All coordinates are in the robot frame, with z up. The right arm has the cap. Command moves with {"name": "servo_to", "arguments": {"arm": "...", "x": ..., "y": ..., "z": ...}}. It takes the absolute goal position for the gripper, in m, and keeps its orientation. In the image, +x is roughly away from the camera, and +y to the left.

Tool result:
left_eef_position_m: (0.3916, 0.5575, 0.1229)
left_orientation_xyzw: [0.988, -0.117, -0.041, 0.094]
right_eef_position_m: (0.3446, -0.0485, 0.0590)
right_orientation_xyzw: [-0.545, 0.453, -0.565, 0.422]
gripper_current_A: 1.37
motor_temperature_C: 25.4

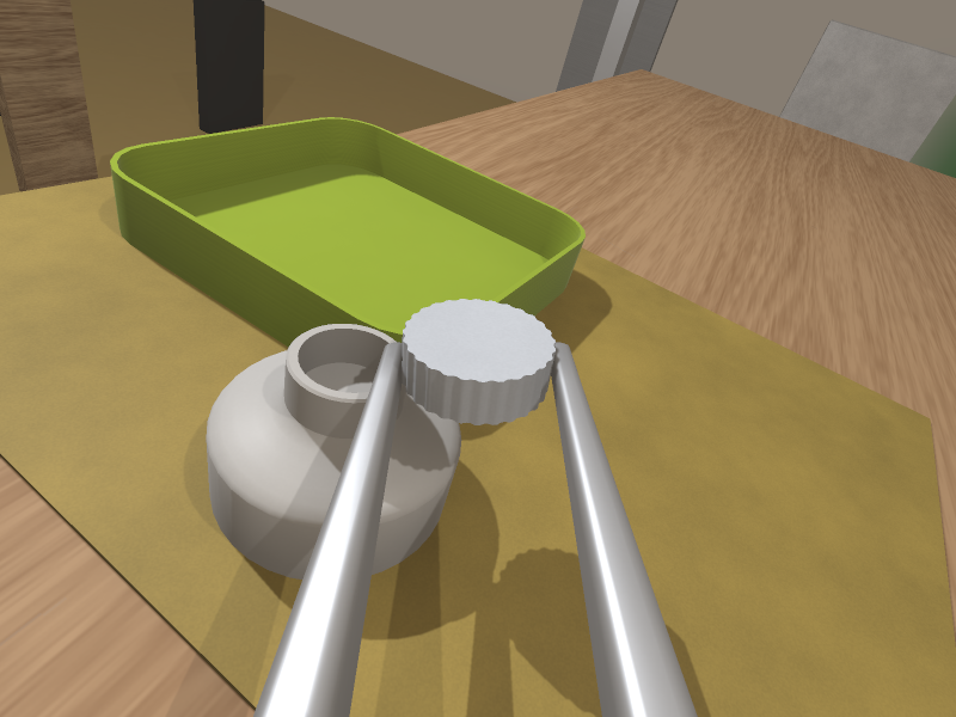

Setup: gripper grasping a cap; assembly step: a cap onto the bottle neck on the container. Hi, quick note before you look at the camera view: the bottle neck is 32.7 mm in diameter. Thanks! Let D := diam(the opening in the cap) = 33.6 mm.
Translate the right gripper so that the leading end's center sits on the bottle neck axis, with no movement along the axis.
{"name": "servo_to", "arguments": {"arm": "right", "x": 0.3517, "y": -0.0162, "z": 0.0590}}
